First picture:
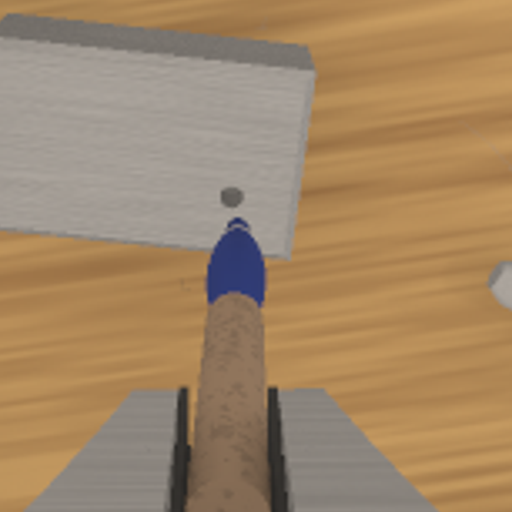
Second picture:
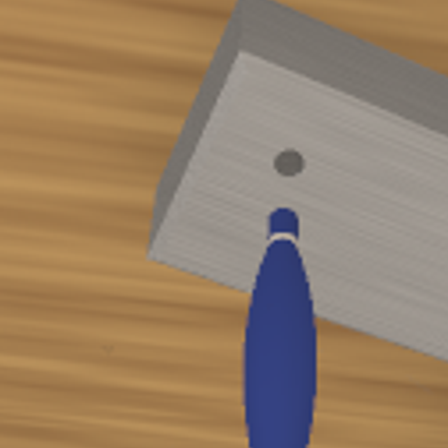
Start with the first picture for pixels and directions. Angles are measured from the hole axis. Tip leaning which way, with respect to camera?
Away from the camera.
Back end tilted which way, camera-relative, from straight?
Toward the camera.
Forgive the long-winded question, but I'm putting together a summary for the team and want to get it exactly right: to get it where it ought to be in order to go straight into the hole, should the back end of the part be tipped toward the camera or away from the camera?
Away
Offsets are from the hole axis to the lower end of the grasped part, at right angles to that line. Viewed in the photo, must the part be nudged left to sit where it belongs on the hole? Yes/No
Yes
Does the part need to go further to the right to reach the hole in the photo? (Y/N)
N
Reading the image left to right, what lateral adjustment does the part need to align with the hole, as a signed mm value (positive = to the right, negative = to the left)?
-1.0 mm
